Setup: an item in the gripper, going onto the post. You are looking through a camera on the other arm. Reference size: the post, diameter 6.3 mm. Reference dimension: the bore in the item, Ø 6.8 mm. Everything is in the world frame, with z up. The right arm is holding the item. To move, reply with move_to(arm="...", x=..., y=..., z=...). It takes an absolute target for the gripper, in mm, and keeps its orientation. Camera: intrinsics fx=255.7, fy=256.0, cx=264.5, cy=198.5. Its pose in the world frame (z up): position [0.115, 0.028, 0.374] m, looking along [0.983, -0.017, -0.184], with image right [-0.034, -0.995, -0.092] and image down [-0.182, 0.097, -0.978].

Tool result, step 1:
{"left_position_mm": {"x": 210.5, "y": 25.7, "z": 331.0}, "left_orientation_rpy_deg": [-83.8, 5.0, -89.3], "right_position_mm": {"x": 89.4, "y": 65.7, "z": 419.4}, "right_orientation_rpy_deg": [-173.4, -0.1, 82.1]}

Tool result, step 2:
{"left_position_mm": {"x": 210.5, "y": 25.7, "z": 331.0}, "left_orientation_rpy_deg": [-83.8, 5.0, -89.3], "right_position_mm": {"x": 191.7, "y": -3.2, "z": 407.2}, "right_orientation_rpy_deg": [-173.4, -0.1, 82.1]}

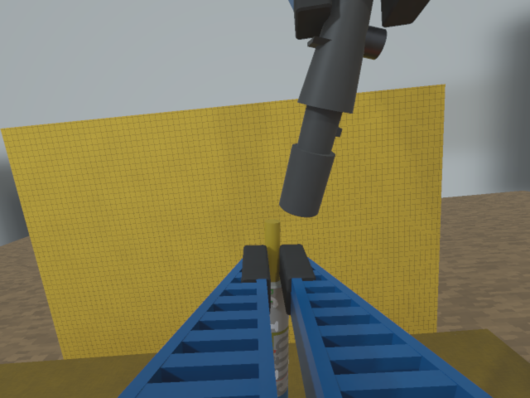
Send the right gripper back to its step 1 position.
move_to(arm="right", x=89.4, y=65.7, z=419.4)

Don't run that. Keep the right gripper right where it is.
move_to(arm="right", x=191.7, y=-3.2, z=407.2)
